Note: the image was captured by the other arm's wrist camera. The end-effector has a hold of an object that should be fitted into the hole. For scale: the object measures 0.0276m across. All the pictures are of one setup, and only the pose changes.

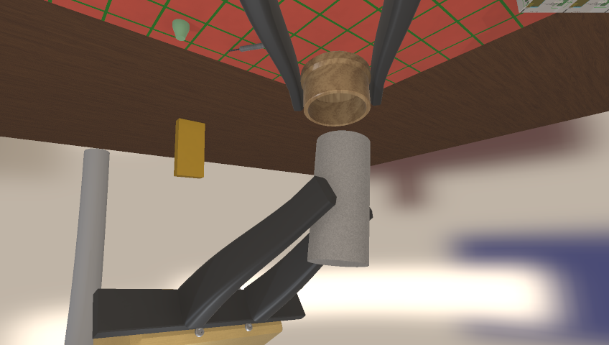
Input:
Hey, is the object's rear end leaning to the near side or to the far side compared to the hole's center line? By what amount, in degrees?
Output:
Near side, 1°
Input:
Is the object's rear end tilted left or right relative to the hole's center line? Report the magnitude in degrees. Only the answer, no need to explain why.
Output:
Left, 5°
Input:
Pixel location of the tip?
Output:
[343, 143]
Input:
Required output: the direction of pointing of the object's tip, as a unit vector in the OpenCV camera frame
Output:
[0.08, -0.93, 0.36]
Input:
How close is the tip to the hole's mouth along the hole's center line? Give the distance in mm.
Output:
18.0 mm

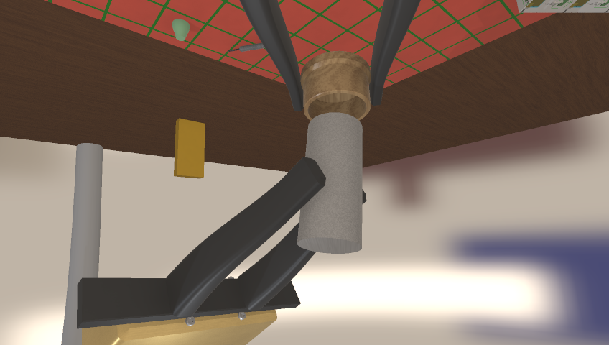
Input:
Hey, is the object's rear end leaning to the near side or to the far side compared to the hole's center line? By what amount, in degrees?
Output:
Near side, 6°
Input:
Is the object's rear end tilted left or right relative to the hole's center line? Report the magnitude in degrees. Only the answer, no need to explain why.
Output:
Left, 5°
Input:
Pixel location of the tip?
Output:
[335, 128]
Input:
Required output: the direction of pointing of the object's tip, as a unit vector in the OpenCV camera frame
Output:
[0.08, -0.89, 0.44]
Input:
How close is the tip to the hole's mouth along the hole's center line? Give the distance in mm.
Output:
12.0 mm

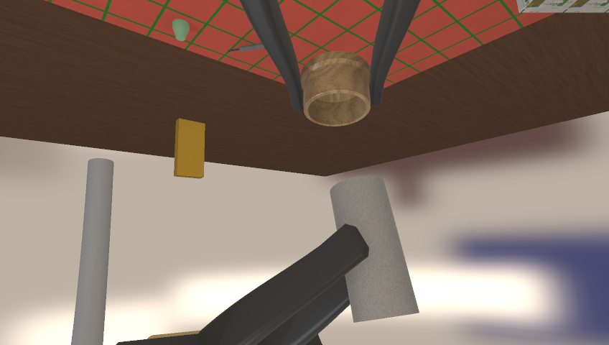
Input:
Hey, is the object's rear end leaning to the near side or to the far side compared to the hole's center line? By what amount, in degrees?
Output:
Near side, 4°
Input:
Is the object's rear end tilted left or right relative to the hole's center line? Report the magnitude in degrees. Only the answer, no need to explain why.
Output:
Right, 8°
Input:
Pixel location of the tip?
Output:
[356, 187]
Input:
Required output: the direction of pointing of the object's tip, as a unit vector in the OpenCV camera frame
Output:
[-0.13, -0.89, 0.43]
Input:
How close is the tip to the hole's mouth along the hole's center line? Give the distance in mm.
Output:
40.8 mm
